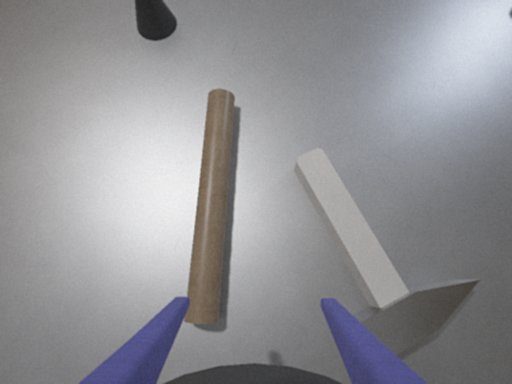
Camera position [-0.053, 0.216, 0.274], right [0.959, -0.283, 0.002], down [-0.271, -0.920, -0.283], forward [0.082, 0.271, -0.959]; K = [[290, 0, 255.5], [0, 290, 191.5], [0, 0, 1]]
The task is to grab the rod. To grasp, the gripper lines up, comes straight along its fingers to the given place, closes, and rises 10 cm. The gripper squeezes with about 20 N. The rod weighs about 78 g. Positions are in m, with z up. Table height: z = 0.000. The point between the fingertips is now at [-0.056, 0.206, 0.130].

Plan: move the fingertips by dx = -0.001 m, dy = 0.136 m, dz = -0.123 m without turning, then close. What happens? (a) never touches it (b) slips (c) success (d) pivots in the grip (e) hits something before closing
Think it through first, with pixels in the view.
Open fingertips: [185, 152] and [246, 153]
Their height above the table: 0.007 m
Way in: clear.
The fingers overlap it by 0.023 m from their tips.
Width at the pads: 0.027 m
Once gripped, the pads press on it head-on.
Weight: about 78 g
Center of mass: [212, 196]
The pads can hold that.
Answer: c
